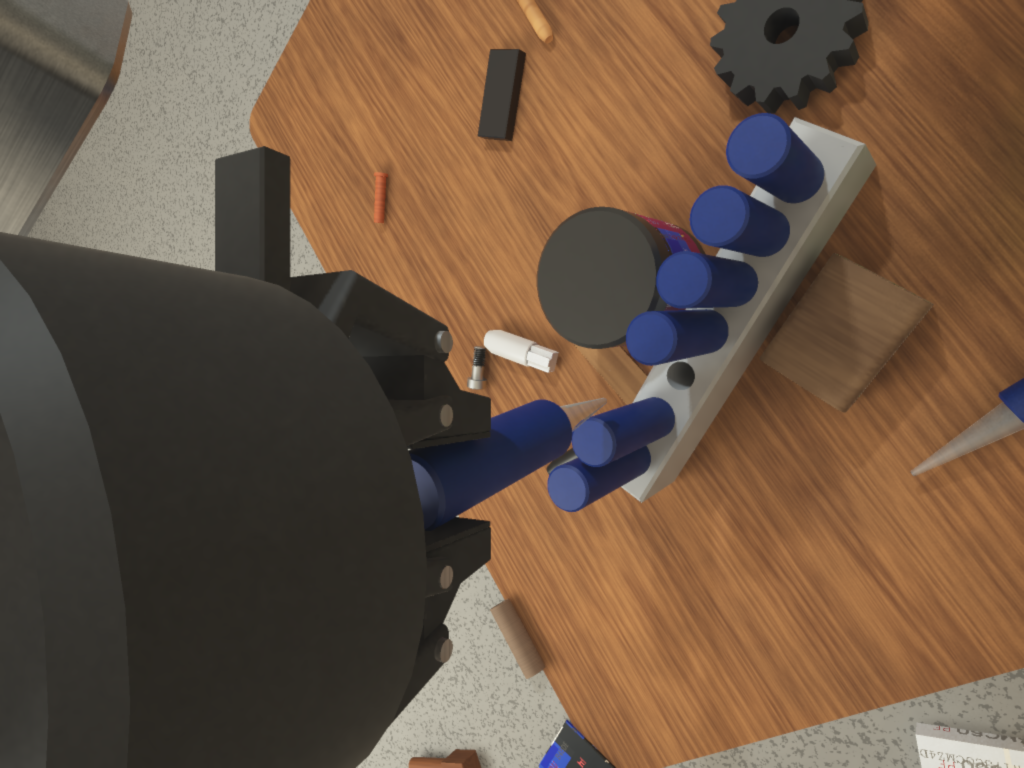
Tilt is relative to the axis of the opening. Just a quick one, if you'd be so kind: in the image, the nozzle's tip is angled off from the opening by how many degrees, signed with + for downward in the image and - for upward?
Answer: -4°

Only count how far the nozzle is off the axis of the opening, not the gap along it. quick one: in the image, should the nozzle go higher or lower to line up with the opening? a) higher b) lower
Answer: a

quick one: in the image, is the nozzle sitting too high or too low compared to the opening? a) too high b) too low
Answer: b

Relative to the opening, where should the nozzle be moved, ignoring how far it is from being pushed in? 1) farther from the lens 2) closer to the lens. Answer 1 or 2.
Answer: 2
